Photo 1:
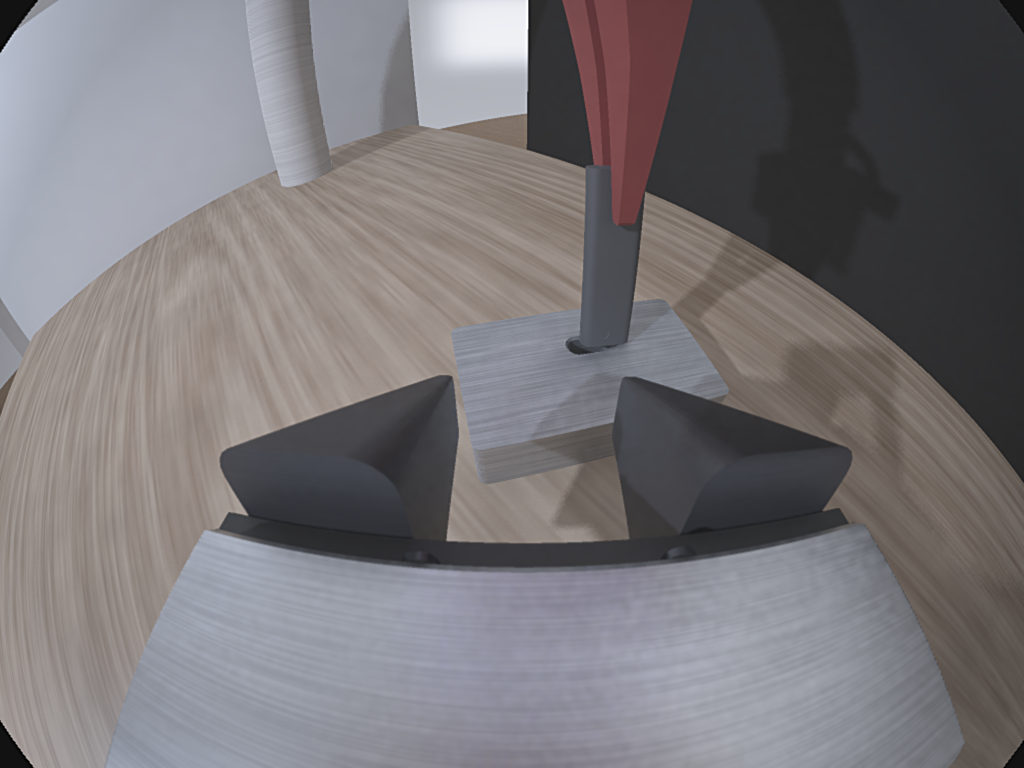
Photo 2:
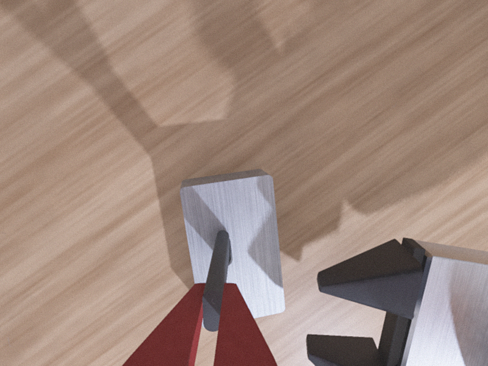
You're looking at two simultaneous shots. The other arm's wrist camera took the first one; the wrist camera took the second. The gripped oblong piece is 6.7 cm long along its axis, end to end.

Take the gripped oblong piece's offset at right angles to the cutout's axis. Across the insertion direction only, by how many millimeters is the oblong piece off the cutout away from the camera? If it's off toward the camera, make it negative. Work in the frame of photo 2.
-5 mm
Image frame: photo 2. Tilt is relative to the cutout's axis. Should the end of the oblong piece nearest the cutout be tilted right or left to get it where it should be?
left
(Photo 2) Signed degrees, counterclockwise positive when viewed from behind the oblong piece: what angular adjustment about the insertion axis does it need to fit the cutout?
+6.5
